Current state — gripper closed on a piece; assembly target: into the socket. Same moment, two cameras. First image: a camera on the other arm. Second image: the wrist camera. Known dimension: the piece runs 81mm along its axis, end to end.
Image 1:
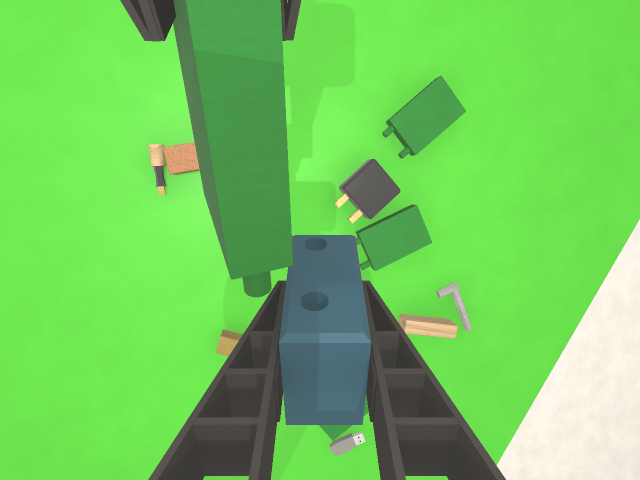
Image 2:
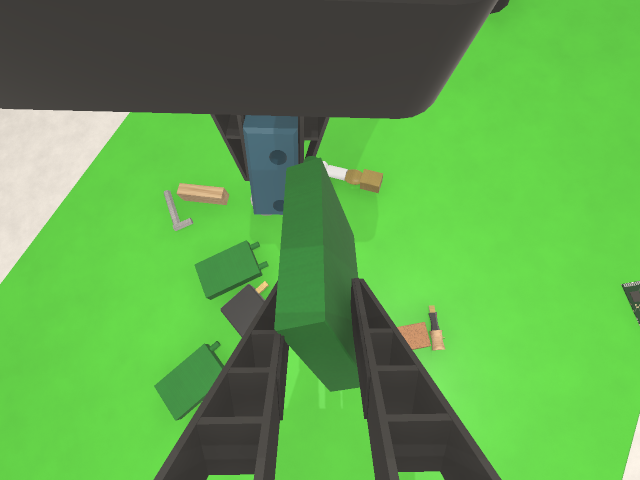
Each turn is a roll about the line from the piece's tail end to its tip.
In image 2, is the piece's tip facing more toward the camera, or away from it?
Away

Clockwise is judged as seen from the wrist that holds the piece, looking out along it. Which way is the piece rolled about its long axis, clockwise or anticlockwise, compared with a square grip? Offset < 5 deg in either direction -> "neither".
Anticlockwise
